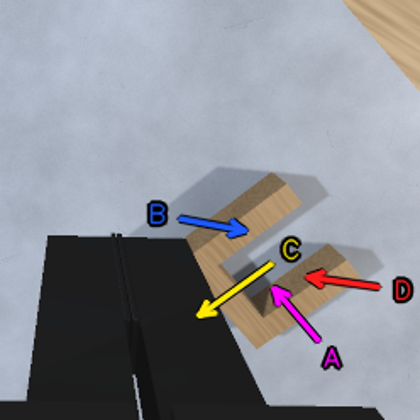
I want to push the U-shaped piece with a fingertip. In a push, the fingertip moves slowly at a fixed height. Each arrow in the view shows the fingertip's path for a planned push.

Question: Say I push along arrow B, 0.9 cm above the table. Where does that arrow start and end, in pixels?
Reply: From (180, 218) to (244, 230)

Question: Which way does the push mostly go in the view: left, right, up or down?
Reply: right

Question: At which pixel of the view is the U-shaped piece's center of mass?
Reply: (254, 268)

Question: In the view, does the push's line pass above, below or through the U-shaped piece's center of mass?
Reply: Above it

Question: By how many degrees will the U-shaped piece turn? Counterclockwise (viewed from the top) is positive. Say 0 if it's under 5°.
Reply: -23
